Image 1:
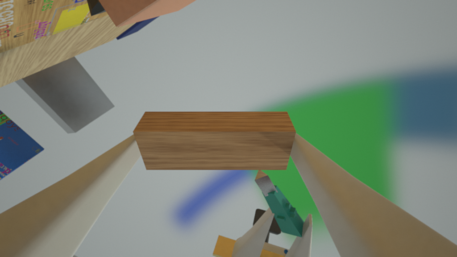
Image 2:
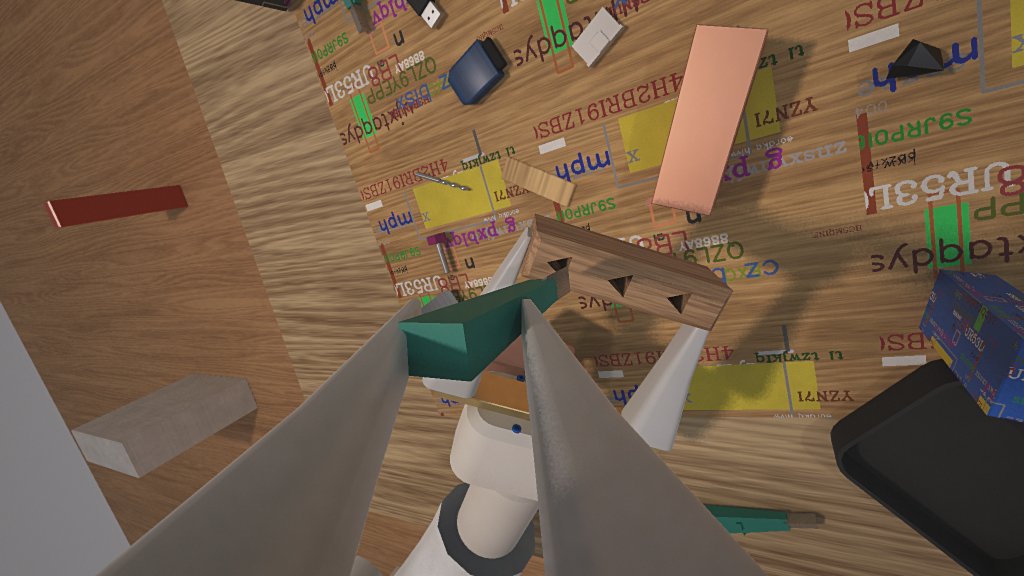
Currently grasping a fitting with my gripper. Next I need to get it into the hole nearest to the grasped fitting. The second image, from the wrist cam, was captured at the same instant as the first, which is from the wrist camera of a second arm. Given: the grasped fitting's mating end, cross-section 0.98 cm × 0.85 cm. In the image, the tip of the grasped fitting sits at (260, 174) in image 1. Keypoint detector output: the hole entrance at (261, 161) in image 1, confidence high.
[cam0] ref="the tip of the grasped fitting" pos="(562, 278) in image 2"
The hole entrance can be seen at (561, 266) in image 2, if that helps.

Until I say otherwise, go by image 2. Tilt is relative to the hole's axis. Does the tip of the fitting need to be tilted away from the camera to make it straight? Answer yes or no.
no
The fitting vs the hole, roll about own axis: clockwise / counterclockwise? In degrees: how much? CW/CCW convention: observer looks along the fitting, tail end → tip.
27° counterclockwise
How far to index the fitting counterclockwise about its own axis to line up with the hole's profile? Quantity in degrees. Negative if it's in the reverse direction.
-27
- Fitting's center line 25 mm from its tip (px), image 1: (272, 194)
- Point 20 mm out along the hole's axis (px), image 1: (258, 181)
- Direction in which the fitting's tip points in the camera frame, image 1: [-0.46, -0.71, -0.54]
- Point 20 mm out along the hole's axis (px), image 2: (565, 285)
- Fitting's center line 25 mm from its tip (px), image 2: (534, 294)
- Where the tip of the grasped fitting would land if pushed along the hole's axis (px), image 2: (559, 267)
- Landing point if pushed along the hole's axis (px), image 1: (262, 161)
